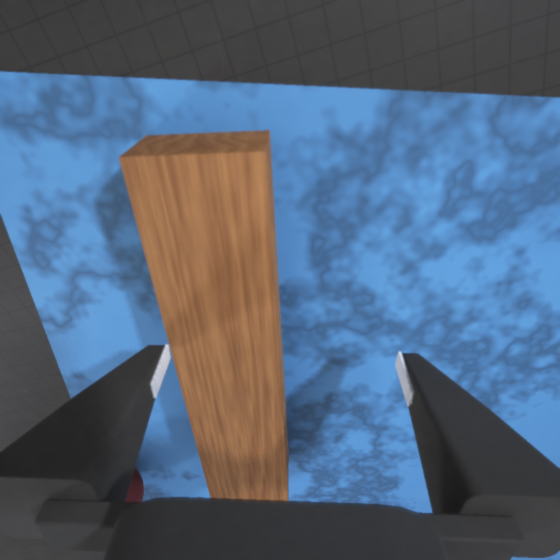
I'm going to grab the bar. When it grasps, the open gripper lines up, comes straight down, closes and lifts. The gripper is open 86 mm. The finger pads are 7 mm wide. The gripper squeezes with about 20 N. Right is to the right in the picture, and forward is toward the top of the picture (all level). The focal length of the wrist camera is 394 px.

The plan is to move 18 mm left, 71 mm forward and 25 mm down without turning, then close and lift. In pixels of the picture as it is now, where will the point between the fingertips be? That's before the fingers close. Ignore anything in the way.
(230, 145)

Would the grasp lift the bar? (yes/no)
yes
